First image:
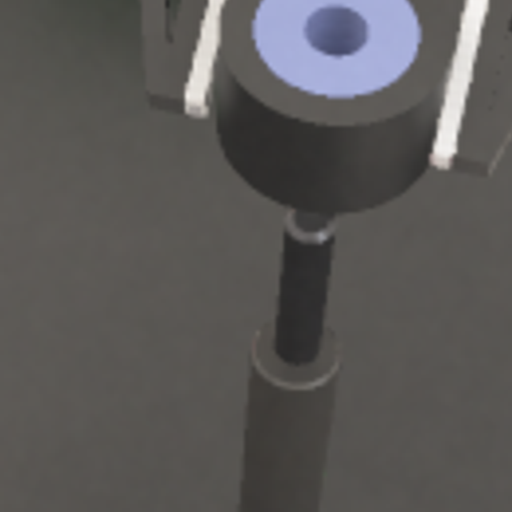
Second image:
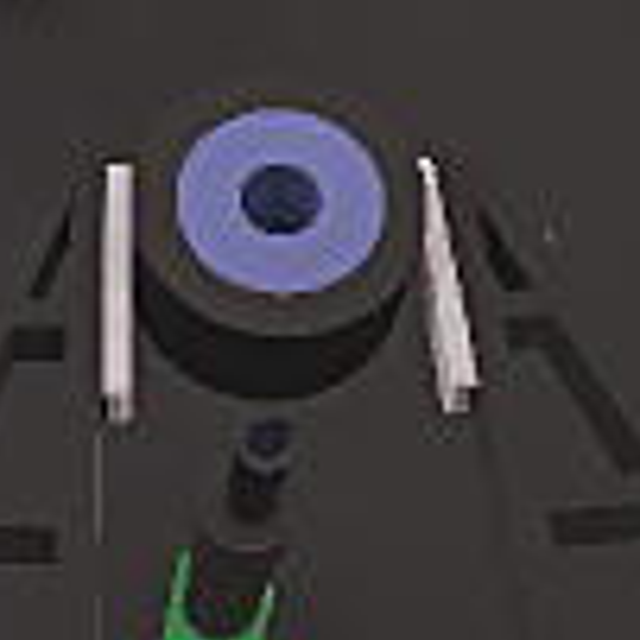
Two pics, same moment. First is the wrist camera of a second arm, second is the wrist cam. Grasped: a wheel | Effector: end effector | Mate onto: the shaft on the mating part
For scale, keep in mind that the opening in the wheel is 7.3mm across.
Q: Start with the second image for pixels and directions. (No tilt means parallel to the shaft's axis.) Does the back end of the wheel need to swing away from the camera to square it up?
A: No
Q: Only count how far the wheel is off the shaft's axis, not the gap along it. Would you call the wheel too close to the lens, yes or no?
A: No
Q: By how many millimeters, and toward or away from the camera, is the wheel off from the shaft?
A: 8 mm away from the camera.
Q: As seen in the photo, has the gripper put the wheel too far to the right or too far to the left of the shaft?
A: It has put it too far to the left.
